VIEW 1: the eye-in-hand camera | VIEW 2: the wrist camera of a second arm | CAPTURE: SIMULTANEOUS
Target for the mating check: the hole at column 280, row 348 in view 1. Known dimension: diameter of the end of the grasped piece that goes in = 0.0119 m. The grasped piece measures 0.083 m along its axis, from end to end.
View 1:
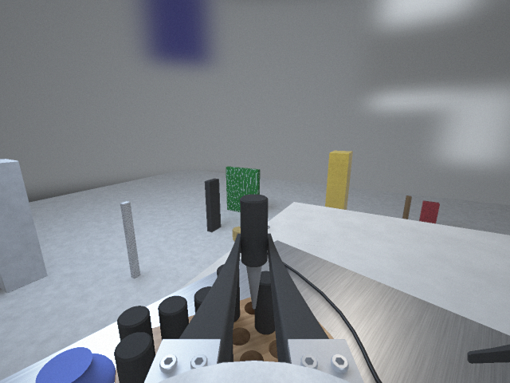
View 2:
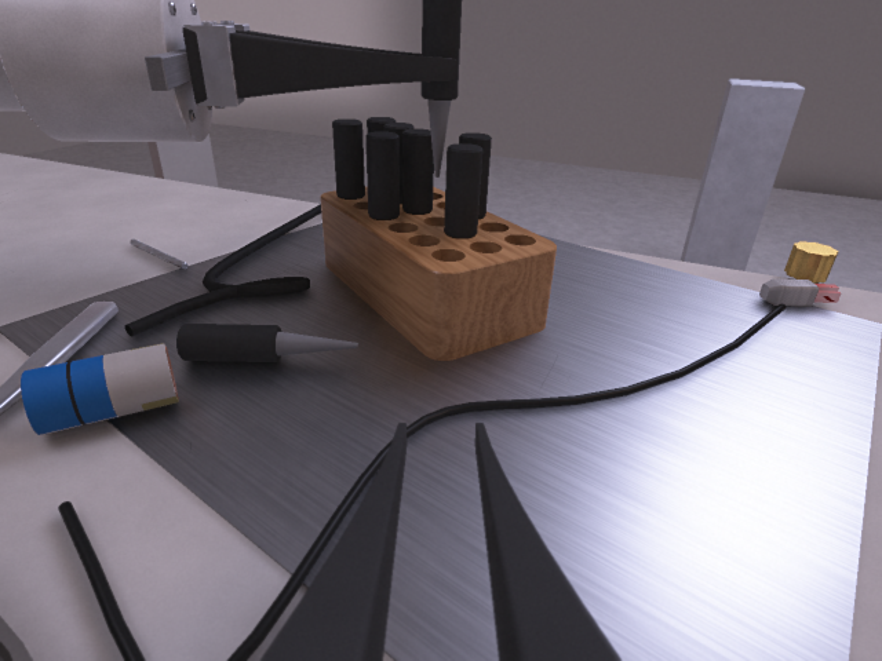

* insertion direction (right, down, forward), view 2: [-0.03, 0.87, 0.50]
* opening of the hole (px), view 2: [424, 240]
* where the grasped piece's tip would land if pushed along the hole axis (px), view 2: [435, 228]
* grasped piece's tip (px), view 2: [437, 176]
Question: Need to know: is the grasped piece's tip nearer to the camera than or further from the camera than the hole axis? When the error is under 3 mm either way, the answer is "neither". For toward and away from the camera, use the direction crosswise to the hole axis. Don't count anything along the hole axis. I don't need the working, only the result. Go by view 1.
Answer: further
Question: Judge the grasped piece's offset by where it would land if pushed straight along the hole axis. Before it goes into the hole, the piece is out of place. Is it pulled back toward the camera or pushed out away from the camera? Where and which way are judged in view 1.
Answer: Pushed out
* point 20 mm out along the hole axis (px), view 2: [425, 202]
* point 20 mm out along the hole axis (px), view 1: [281, 326]
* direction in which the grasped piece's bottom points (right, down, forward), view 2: [-0.03, 0.87, 0.50]
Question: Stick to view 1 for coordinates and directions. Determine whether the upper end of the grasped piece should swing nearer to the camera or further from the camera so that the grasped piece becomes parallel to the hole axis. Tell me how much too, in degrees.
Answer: 0 degrees
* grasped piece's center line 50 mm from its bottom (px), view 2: [440, 71]
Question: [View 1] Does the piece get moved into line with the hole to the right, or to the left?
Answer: right
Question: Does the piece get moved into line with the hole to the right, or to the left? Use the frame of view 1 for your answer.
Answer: right
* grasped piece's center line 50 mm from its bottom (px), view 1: [254, 245]
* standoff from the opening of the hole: 28.1 mm
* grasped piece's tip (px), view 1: [254, 307]
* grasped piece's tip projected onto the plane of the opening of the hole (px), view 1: [254, 339]
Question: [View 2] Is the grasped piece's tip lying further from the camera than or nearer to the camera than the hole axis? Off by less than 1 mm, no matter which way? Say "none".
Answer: further
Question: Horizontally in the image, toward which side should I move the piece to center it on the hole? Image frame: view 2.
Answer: The left.
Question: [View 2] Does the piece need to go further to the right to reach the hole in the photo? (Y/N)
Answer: N
